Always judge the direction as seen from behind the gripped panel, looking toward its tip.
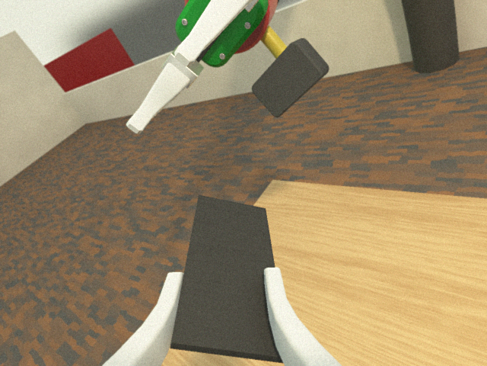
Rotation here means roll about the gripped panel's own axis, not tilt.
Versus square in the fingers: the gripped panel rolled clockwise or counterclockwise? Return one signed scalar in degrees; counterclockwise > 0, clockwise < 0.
-16.6
